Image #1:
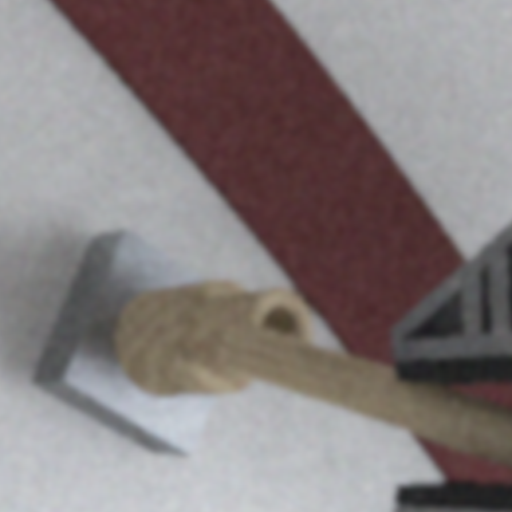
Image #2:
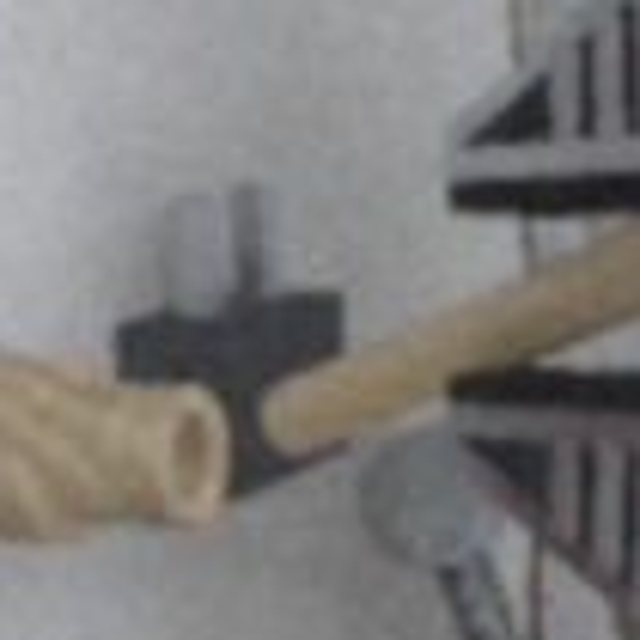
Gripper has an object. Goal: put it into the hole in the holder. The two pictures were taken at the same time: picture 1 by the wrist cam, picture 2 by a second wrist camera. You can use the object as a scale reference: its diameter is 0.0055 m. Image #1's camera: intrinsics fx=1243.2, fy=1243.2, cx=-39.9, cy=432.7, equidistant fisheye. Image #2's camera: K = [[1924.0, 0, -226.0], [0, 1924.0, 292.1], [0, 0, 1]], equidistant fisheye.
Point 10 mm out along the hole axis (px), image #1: (345, 324)
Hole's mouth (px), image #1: (284, 330)
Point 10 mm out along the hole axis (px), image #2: (326, 465)
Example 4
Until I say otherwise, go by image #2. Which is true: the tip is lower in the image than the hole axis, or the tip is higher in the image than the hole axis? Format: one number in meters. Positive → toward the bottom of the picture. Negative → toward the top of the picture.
-0.0030
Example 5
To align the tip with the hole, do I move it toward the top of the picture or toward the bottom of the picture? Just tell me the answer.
Down
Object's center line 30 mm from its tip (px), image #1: (489, 430)
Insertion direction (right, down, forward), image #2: [-0.74, 0.00, 0.67]
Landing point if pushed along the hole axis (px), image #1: (218, 346)
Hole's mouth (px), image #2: (197, 458)
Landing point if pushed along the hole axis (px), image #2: (261, 420)
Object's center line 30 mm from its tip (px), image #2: (576, 296)
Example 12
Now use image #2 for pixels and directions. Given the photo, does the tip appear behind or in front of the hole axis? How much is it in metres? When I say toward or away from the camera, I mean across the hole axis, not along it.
Behind, 0.0093 m
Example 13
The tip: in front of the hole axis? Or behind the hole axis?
Behind
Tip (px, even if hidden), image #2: (287, 421)
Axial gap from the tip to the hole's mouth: 0.0022 m
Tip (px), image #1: (231, 345)
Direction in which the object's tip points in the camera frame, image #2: [-0.39, 0.31, 0.87]
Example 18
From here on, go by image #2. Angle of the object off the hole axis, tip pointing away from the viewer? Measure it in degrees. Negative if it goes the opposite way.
25
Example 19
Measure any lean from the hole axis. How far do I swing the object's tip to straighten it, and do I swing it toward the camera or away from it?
25°, toward the camera
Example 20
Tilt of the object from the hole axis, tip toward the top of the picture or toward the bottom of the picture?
Down
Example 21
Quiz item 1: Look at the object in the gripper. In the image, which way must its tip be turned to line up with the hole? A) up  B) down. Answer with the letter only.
A
